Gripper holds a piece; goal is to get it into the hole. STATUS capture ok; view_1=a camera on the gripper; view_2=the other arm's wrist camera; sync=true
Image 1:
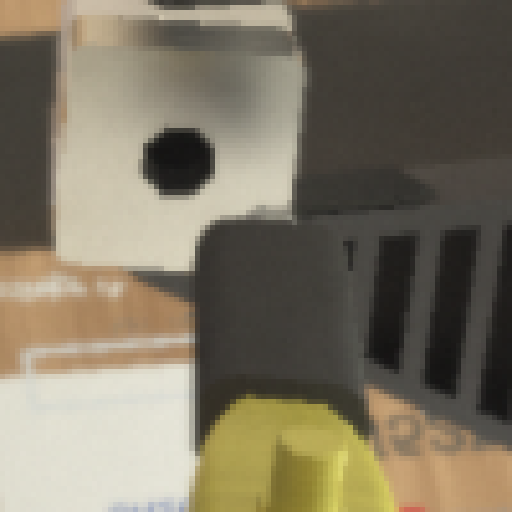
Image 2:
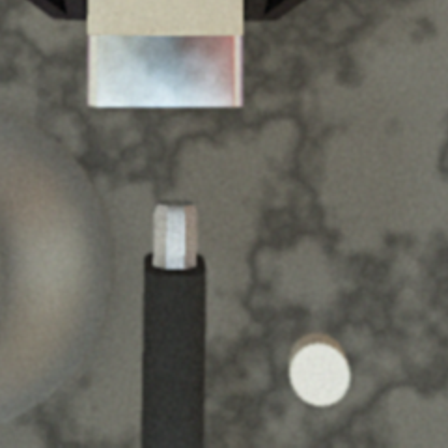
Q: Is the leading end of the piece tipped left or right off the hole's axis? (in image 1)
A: right

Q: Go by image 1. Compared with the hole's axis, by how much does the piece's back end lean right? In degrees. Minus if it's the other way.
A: -3.0

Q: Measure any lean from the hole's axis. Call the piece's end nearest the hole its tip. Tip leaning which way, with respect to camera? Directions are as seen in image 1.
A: Away from the camera.

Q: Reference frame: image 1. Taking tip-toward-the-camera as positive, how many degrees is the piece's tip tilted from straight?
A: -1.5 degrees

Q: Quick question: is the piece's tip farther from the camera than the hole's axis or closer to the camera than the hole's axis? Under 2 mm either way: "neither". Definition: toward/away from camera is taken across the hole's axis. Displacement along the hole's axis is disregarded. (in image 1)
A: farther
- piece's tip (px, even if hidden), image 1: (266,234)
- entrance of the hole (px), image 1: (178,162)
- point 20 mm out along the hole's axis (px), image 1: (194,265)
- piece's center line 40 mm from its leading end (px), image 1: (284,483)
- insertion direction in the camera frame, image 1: [0.01, -0.41, 0.91]
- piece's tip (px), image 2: (175,203)
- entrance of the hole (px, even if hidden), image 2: (165,103)
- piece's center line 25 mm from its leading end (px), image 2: (171,442)
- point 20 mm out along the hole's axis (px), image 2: (164,285)
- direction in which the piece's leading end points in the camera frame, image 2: [0.02, -1.00, 0.02]
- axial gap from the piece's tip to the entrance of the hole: 10 mm
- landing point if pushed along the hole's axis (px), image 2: (175,105)
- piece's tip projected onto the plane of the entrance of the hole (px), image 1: (255,182)

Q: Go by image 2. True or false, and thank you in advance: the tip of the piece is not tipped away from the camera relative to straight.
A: True
